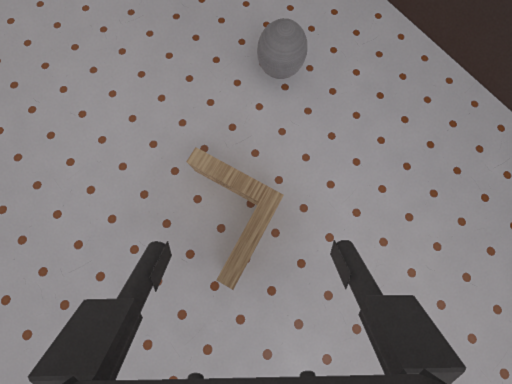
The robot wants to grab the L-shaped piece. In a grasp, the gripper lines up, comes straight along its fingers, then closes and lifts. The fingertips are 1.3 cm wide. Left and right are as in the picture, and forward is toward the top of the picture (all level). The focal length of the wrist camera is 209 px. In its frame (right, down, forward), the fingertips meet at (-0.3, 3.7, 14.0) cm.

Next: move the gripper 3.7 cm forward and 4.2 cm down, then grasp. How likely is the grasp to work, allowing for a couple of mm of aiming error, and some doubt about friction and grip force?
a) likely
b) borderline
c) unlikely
a

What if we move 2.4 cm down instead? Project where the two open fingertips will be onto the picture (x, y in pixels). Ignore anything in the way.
(182, 245) and (320, 244)

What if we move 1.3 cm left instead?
(150, 248) and (312, 247)

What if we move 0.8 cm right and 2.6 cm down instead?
(193, 245) and (329, 244)
